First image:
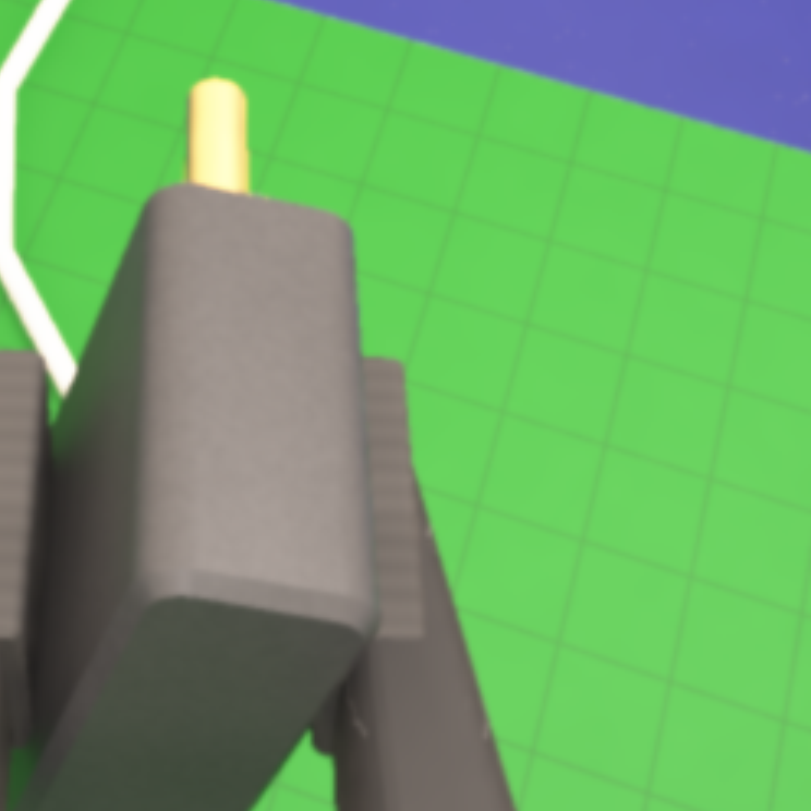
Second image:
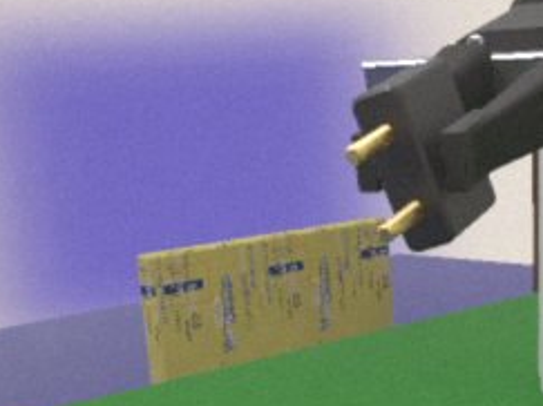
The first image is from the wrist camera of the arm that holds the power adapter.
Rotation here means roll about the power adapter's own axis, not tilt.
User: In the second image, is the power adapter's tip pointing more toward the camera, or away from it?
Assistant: toward

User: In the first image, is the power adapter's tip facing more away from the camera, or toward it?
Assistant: away

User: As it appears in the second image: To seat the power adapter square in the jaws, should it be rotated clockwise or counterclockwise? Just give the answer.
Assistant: clockwise

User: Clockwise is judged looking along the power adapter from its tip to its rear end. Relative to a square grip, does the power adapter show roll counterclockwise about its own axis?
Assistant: yes
